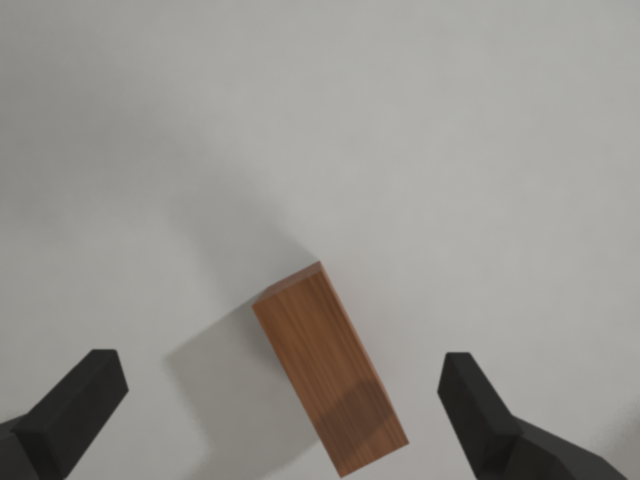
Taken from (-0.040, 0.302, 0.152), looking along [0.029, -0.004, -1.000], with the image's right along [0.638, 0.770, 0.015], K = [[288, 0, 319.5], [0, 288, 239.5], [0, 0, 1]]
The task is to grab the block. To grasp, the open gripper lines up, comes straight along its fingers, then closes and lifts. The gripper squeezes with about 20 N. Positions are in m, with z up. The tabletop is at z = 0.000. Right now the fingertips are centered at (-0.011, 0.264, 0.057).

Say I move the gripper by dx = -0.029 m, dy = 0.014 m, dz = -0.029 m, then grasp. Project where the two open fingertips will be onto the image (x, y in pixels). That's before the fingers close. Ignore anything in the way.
(150, 266) and (394, 269)

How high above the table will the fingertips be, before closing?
0.027 m

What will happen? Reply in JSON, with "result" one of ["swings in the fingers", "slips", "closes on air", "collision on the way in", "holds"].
{"result": "slips"}

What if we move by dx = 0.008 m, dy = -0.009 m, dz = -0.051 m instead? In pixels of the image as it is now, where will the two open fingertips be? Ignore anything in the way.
(188, 345) and (394, 347)

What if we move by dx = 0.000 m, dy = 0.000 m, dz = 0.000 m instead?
(124, 370) and (440, 373)
